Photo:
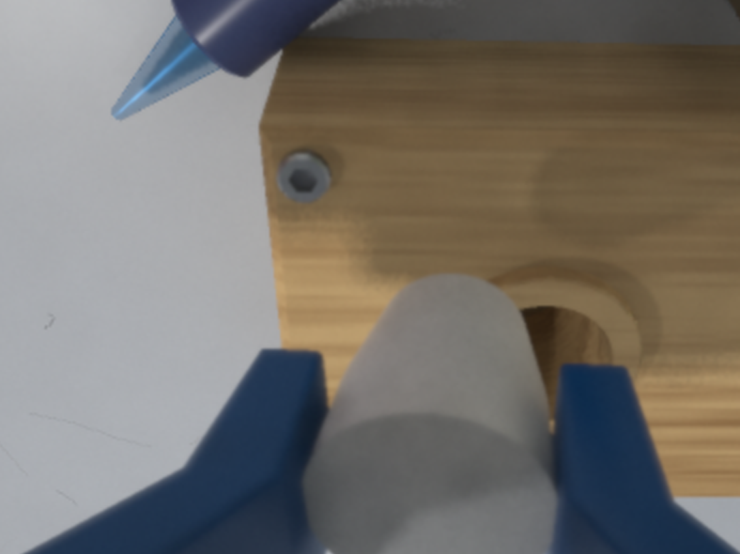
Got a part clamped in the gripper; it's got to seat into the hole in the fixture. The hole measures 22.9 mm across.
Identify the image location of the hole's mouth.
(536, 368)

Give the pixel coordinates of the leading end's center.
(452, 337)

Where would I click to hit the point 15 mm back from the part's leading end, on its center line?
(441, 417)

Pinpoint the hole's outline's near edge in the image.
(528, 307)

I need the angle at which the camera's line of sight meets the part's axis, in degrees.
34

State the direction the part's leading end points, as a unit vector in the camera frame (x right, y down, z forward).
[0.12, -0.61, 0.79]

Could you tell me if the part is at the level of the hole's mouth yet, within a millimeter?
No

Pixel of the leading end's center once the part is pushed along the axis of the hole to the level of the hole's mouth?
(445, 269)

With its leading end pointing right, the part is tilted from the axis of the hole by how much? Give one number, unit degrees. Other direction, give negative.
8

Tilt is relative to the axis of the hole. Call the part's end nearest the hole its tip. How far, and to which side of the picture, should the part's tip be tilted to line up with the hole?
8° to the left

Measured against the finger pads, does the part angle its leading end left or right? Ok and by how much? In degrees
0°

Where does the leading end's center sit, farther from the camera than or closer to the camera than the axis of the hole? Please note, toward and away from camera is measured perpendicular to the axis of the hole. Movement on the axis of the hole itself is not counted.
Closer

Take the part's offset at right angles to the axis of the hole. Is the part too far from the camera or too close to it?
Too close to the camera, by 20.1 mm.

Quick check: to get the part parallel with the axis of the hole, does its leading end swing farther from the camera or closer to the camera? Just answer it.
Closer

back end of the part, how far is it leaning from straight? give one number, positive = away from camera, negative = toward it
-4°
